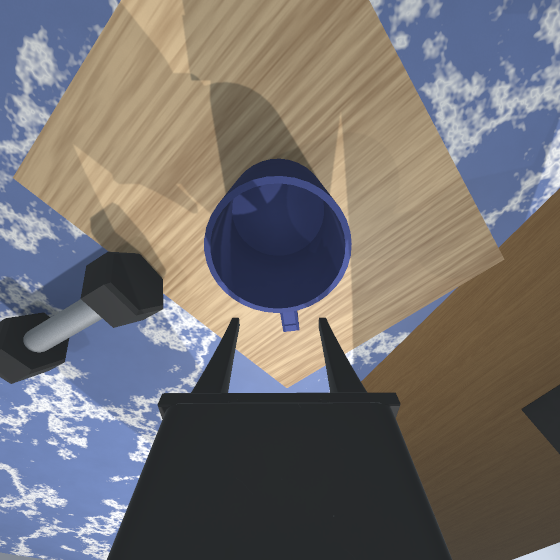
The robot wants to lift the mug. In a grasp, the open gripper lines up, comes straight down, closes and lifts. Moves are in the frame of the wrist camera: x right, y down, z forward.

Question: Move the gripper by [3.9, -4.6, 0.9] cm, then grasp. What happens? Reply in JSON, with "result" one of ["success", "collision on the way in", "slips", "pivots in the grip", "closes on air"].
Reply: {"result": "success"}

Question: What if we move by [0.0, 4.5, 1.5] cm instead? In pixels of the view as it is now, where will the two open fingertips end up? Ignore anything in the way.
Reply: [242, 387] and [315, 386]

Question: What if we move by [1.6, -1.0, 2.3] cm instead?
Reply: [267, 302] and [337, 302]

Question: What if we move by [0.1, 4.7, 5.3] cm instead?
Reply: [250, 369] and [310, 369]

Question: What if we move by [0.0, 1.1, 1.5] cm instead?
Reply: [242, 335] and [315, 335]

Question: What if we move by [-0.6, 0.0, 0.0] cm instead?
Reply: [229, 321] and [308, 321]

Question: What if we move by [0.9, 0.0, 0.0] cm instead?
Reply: [254, 321] and [333, 321]

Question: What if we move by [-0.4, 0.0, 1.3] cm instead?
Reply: [235, 318] and [308, 318]
